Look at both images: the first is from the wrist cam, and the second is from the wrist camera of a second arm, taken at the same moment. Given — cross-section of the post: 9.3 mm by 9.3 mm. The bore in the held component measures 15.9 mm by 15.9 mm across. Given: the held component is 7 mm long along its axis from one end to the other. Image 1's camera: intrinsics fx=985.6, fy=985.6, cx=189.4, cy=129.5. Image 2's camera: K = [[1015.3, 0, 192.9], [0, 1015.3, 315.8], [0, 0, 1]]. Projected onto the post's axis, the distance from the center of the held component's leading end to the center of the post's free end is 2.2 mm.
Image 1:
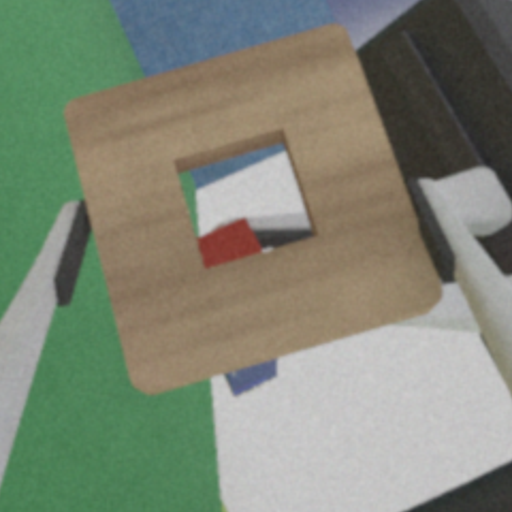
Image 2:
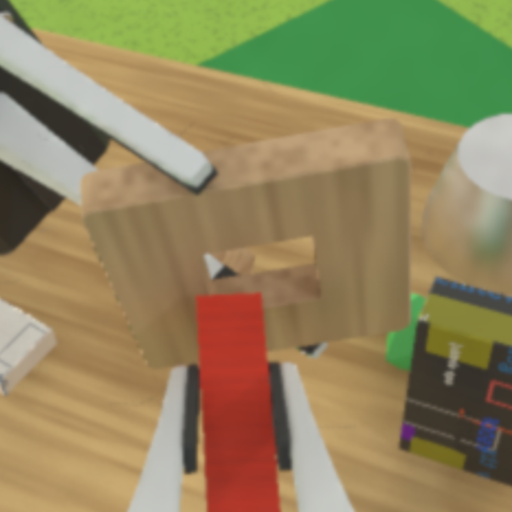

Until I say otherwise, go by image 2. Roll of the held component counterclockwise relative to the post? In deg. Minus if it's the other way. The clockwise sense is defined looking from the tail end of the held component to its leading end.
-8

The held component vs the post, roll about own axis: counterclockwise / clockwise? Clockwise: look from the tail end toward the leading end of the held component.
clockwise
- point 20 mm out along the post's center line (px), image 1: x=223, y=216
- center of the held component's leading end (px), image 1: x=246, y=209
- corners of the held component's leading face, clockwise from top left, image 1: x=70, y=117, x=340, y=38, x=440, y=310, x=141, y=398
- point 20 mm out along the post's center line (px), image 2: x=221, y=200
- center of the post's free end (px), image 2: x=228, y=311
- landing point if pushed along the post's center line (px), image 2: x=263, y=291
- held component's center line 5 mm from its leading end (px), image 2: x=258, y=249
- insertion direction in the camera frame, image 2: [0.04, 0.86, -0.51]
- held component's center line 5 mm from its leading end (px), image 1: x=244, y=200

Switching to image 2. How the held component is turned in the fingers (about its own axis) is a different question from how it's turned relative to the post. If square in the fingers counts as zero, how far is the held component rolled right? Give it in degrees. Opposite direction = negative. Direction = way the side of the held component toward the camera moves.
13
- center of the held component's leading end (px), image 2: x=262, y=278
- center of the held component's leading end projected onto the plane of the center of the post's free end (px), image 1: x=246, y=213

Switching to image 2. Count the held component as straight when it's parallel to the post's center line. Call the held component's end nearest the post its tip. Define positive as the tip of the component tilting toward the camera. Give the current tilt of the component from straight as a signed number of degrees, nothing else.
2

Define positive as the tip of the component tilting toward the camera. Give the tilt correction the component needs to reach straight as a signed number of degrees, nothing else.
-2
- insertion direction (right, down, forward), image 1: [0.07, 0.37, 0.93]
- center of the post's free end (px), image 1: x=229, y=257

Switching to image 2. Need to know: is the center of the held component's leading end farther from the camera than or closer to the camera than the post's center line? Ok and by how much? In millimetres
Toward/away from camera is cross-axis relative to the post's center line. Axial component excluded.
closer, 5 mm

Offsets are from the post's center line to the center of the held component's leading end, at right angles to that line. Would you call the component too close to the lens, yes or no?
Yes

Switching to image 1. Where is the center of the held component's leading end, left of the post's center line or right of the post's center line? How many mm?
right, 3 mm

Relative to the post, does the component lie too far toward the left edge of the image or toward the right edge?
It lies too far toward the right edge.
